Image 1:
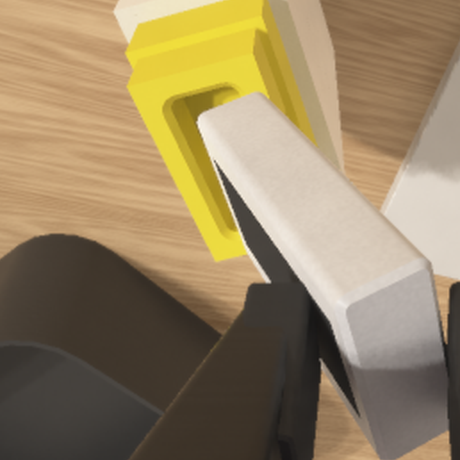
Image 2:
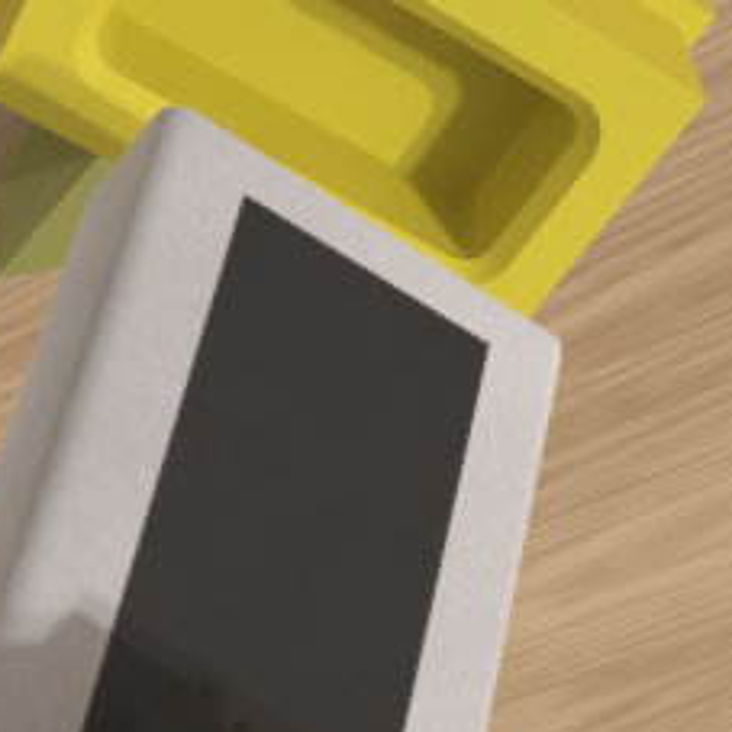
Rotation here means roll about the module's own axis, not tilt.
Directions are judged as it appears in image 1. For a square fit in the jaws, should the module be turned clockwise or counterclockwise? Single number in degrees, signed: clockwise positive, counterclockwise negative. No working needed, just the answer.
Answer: +10.3

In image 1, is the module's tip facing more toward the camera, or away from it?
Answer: away
